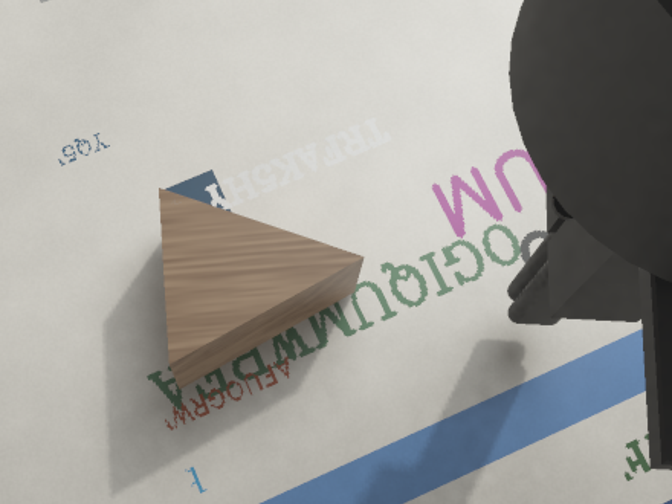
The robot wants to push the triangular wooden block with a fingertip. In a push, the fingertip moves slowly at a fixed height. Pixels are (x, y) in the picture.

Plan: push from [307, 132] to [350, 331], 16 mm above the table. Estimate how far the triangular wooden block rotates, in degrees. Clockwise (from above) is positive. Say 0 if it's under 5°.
34
